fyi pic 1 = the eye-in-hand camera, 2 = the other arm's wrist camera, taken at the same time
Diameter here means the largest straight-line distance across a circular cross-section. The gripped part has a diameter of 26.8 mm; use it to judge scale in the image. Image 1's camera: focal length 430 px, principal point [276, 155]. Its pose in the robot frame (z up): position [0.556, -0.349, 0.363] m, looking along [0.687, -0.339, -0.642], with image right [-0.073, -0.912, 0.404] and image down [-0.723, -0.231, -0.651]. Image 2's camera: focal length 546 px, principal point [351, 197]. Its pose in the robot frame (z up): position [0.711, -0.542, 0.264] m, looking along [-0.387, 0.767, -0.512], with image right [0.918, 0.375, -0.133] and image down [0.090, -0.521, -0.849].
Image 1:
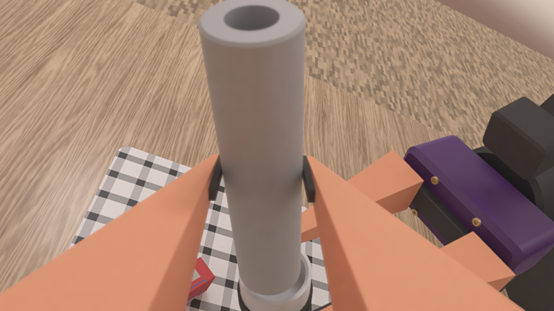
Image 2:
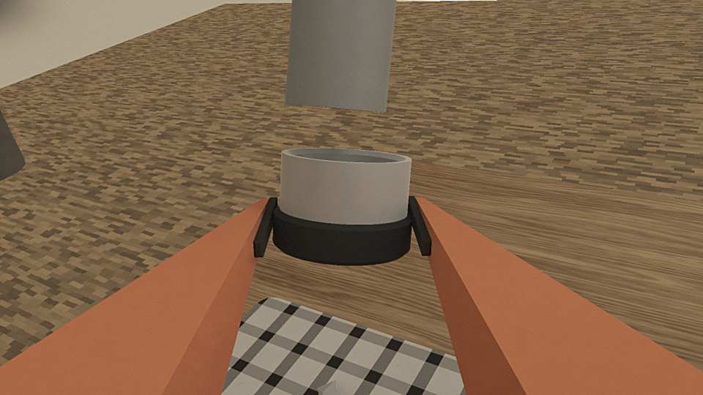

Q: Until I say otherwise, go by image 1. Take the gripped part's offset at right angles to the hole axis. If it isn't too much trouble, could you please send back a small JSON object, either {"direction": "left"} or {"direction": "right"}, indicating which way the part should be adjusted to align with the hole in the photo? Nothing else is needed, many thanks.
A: {"direction": "right"}
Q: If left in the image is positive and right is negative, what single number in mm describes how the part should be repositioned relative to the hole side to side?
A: -2.5 mm
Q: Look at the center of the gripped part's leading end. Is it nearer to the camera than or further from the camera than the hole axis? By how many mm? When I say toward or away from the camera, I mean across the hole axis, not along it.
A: 5.4 mm nearer
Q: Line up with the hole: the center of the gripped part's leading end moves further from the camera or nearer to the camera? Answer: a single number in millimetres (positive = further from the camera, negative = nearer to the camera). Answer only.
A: 5.4
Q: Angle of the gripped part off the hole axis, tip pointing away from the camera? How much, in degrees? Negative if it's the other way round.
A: -1
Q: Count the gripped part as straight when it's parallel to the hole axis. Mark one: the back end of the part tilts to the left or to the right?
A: left
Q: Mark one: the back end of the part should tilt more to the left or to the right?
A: right
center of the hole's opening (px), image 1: [275, 270]
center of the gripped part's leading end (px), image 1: [269, 266]
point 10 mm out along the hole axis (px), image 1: [275, 258]
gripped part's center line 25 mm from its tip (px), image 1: [267, 232]
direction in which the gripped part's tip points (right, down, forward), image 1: [0.03, 0.72, 0.69]
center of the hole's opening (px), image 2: [346, 154]
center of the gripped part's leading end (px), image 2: [335, 108]
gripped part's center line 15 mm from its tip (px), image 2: [340, 50]
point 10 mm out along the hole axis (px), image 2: [349, 116]
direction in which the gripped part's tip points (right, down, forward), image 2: [-0.09, 0.98, 0.16]
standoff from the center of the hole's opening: 11.7 mm
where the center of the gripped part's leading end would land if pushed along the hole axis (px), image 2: [333, 152]
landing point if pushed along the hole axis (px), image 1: [269, 280]
